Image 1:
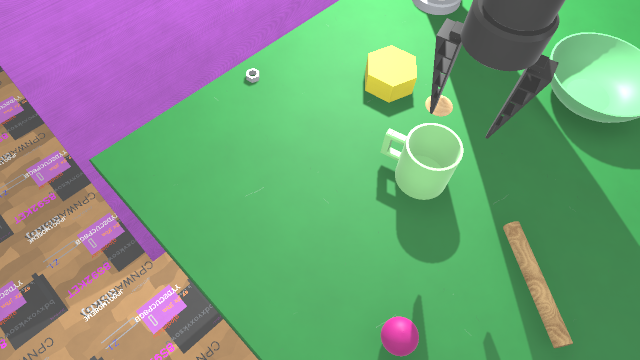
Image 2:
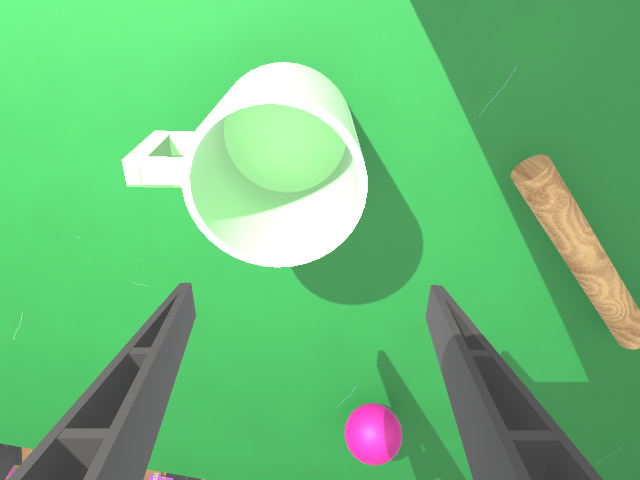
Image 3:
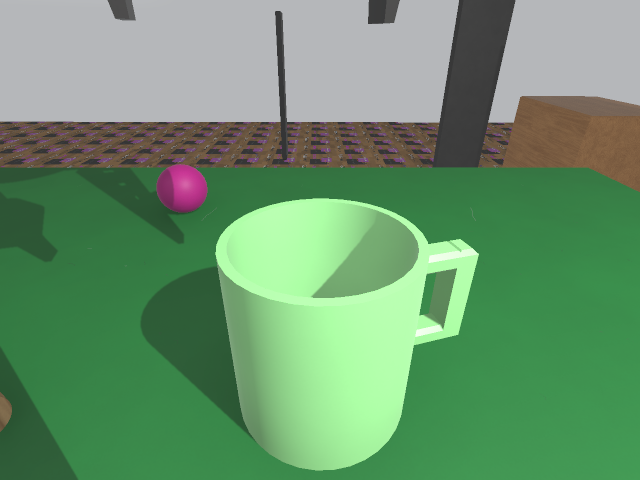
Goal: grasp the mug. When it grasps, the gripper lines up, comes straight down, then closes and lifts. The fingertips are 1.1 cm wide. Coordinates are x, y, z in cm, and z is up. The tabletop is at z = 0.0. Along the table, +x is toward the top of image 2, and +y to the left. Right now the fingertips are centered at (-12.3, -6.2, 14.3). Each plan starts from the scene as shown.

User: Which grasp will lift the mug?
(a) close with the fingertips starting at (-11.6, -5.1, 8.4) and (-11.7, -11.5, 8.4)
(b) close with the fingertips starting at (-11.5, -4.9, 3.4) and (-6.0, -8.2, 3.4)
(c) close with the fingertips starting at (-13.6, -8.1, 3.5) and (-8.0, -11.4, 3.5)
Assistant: (b)

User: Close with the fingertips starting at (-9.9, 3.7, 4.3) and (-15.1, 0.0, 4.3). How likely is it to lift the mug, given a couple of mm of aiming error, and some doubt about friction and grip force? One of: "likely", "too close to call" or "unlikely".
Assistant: unlikely

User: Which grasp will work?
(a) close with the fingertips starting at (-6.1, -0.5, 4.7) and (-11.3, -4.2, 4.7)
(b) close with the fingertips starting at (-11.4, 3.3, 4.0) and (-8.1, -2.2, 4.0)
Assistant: (a)
